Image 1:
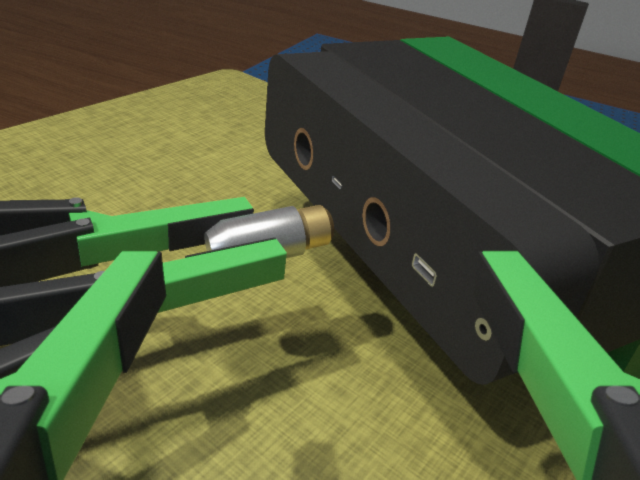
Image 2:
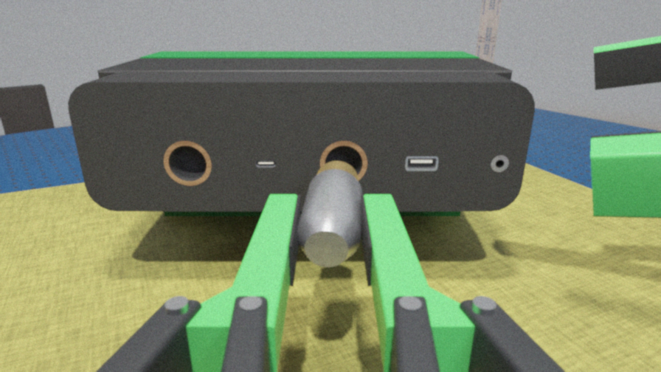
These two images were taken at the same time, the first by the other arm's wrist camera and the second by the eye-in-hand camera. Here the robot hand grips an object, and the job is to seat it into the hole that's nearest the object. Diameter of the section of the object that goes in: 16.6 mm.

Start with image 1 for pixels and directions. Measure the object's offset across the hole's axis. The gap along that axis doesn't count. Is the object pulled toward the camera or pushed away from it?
pushed
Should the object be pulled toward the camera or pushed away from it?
pulled
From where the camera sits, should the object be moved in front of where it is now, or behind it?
in front
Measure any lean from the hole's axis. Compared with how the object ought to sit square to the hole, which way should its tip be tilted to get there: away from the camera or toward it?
Away from the camera
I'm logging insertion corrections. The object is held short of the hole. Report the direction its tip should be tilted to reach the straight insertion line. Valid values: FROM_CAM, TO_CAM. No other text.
FROM_CAM
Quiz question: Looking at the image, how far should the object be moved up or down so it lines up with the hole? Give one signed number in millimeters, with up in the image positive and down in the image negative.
-3.2 mm
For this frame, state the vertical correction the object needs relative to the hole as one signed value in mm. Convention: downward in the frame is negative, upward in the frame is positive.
-3.2 mm
